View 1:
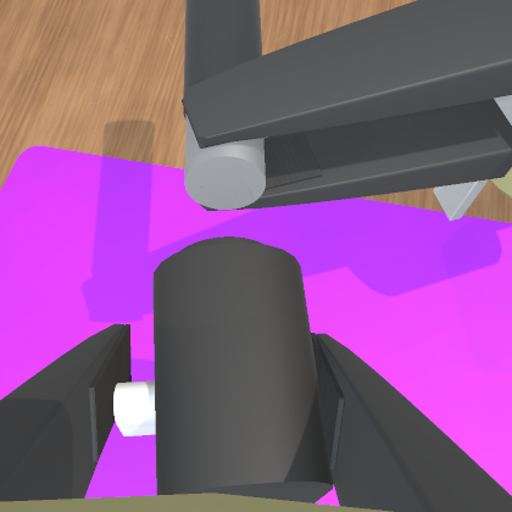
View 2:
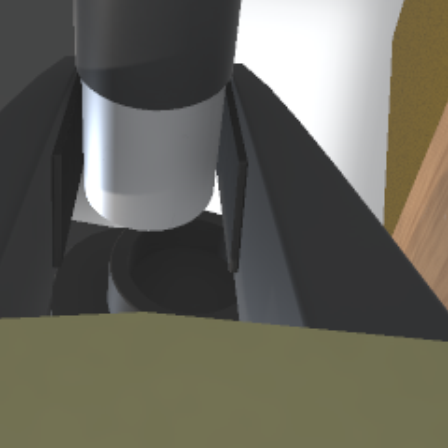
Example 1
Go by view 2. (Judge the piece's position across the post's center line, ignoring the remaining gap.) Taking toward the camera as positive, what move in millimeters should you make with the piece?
1 mm
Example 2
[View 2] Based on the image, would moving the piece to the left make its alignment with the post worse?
No
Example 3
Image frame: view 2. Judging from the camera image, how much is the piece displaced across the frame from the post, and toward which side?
8 mm toward the right
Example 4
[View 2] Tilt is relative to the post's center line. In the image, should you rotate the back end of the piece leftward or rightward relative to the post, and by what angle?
Rightward, 2°
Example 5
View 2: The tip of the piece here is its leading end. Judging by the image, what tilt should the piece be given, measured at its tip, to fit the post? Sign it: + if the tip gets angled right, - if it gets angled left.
-2°
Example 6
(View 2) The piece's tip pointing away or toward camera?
away
